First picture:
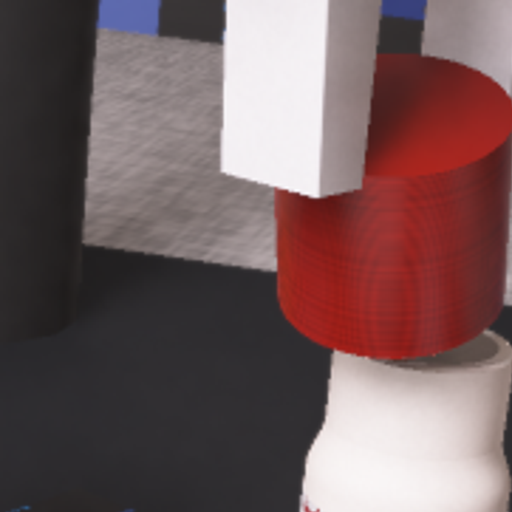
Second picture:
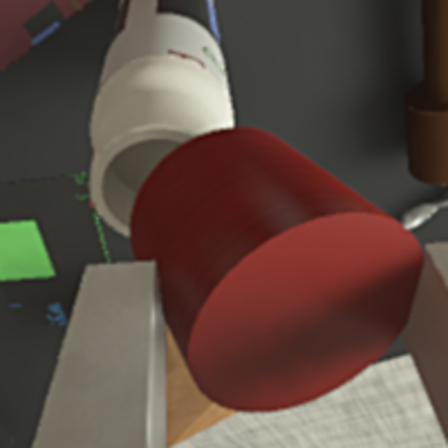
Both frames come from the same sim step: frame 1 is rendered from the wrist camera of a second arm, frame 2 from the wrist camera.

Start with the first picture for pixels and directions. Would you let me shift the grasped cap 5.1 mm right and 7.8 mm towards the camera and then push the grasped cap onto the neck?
No. That move goes the wrong way. Tilt the grasped cap's tail end 5° right and 20° away from the camera, pivoting on its leading end. Move the grasped cap 5.1 mm right and 7.8 mm away from the camera. Then push it straight on.
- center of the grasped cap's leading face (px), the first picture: (391, 291)
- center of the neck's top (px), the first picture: (425, 339)
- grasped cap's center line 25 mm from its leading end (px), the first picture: (393, 116)
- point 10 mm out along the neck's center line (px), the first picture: (435, 266)
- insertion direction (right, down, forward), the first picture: [-0.10, 0.93, 0.36]
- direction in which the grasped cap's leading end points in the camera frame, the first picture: [0.03, 0.76, 0.65]
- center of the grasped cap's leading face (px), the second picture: (218, 217)
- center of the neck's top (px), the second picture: (159, 191)
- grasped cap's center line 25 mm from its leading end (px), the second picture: (305, 323)
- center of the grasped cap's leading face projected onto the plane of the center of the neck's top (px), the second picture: (215, 187)
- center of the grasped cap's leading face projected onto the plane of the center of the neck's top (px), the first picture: (383, 353)
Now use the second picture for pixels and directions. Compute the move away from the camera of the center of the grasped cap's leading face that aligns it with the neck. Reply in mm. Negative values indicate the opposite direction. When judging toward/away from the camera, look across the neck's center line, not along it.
0.2
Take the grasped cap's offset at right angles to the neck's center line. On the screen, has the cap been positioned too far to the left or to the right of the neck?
It has been positioned too far to the right.
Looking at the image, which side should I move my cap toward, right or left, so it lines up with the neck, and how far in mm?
Left, 9.3 mm
